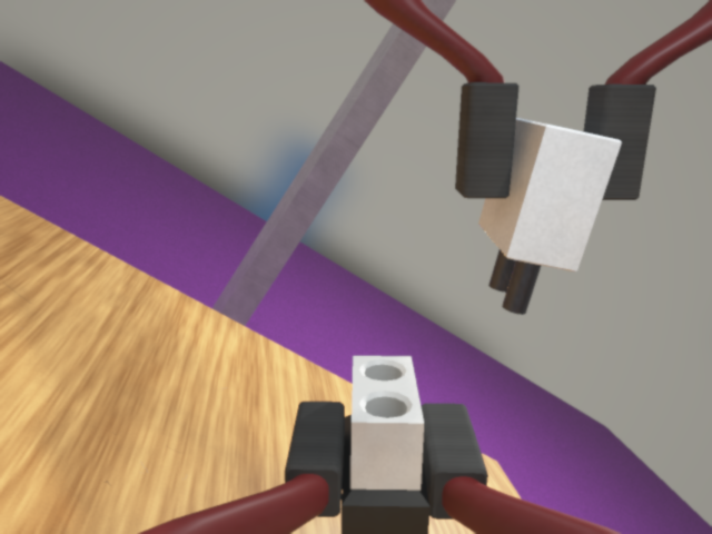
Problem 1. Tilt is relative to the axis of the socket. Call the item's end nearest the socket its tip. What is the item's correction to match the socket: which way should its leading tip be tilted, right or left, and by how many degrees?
Right, 11.0 degrees

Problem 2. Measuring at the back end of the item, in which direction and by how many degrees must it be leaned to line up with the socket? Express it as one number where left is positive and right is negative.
+11.0°

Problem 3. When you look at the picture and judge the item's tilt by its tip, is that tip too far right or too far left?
The tip is too far left.

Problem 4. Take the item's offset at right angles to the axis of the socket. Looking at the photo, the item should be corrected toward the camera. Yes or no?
Yes

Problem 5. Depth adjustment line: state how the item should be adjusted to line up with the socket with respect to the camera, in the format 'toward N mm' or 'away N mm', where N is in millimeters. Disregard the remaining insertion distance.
toward 24.9 mm

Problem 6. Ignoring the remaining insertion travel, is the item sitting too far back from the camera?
Yes.

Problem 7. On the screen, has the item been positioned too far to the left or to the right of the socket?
It has been positioned too far to the right.

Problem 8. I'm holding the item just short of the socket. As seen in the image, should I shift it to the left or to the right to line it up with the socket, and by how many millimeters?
To the left, 21.5 mm
